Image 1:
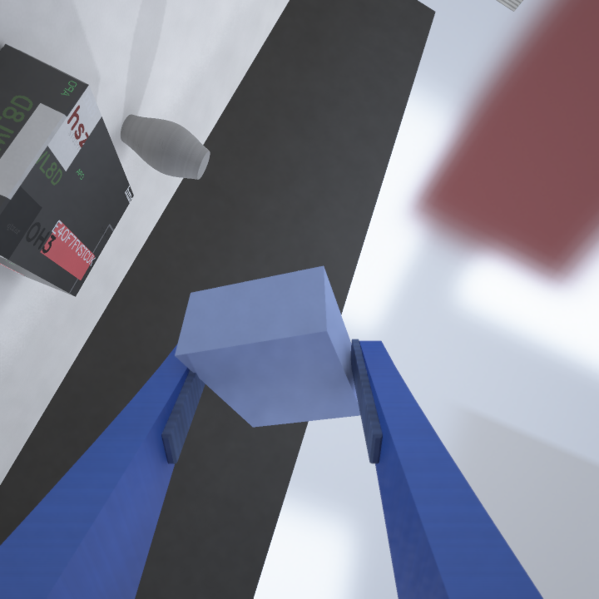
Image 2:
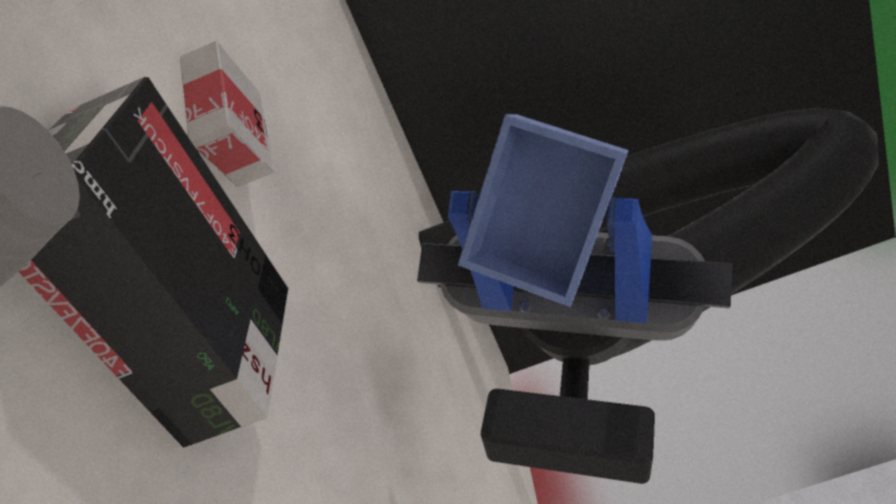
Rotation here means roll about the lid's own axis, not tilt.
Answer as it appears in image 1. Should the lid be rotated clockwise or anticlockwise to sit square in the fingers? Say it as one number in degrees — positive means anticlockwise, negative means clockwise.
-16
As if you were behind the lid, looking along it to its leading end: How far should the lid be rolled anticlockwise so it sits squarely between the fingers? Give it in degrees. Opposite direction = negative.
-16
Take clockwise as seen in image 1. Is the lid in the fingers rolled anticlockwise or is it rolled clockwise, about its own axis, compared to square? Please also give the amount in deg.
anticlockwise, 16°
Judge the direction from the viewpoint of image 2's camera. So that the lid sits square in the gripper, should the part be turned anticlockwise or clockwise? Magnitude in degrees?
anticlockwise, 16°
